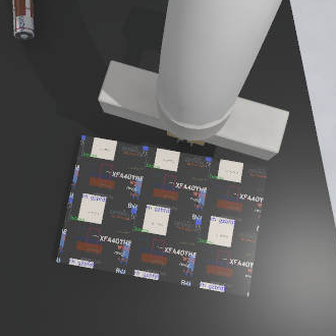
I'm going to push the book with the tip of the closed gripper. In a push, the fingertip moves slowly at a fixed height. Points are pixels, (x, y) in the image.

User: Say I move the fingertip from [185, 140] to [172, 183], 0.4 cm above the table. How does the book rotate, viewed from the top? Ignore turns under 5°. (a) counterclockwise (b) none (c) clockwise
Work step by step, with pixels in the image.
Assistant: In the image, it goes mostly down.
The center of mass is at [163, 214].
The push's line passes through the center of mass.
Pushing down, through the center of mass, slides it with almost no turn.
Answer: b
